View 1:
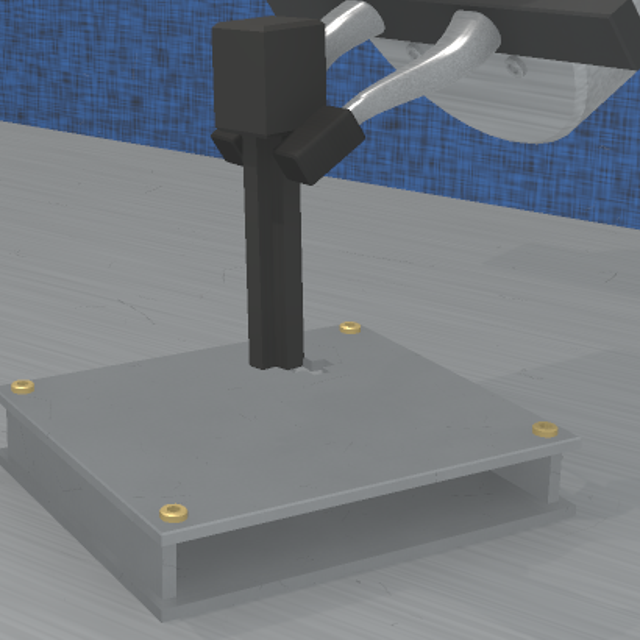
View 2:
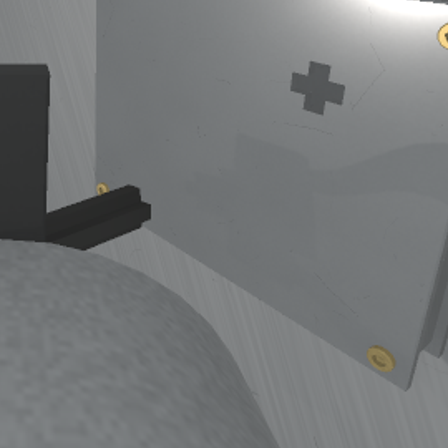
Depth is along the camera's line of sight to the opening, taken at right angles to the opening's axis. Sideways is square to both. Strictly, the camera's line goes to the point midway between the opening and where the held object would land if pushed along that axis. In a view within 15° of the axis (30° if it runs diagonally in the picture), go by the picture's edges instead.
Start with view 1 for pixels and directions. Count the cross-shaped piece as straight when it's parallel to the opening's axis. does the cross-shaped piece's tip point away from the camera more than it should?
no
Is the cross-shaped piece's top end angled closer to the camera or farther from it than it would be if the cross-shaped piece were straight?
It's angled farther from the camera.
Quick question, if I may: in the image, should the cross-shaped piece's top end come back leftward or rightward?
It should come back 3° rightward.
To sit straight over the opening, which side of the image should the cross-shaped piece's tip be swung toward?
Left
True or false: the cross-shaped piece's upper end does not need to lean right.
false
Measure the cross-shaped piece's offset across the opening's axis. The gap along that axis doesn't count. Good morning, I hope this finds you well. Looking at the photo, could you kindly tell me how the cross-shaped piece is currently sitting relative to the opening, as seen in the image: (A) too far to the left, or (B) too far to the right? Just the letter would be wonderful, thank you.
A
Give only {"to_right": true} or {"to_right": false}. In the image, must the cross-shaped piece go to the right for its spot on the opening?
{"to_right": true}
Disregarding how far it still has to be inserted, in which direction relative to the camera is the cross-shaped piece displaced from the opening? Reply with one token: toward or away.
toward
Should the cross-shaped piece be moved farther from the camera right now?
Yes
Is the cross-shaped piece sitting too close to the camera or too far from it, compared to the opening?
Too close
